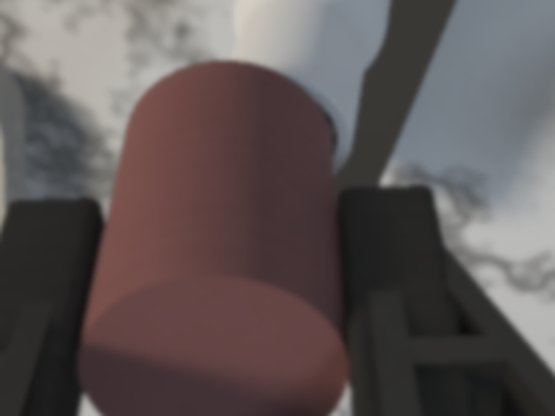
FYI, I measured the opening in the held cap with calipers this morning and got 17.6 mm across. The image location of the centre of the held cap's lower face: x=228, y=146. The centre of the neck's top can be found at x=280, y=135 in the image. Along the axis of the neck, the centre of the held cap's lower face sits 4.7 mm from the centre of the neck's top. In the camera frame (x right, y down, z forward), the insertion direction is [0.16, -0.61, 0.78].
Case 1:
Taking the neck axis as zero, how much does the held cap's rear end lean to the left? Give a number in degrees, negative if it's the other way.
-8
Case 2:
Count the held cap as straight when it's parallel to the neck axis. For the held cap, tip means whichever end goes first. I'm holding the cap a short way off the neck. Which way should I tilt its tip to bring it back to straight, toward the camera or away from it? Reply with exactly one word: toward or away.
toward
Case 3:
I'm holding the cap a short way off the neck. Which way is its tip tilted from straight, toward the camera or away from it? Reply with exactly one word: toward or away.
away
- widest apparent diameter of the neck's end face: 143 px
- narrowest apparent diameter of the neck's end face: 110 px
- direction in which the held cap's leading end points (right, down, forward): [0.00, -0.57, 0.82]
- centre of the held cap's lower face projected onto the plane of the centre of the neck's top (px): x=236, y=119
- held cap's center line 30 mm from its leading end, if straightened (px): x=158, y=371
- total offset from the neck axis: 5.1 mm
